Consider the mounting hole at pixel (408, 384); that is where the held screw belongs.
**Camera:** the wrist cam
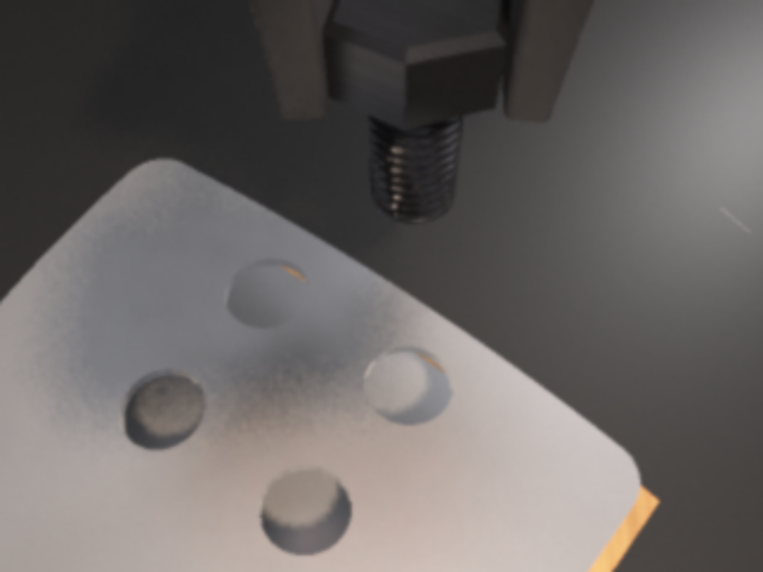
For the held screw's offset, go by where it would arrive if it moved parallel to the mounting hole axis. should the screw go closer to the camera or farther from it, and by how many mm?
closer to the camera, 31 mm
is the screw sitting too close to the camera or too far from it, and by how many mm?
too far from the camera, 31 mm
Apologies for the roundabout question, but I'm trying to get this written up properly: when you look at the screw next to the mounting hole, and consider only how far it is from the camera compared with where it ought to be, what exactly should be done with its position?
Move it closer to the camera
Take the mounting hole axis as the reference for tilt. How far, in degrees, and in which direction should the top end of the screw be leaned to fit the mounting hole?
5° to the right
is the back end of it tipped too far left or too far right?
left
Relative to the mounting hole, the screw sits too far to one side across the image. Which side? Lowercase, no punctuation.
left
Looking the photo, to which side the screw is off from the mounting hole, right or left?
Left
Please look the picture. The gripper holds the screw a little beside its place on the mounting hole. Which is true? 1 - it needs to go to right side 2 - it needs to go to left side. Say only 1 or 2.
1
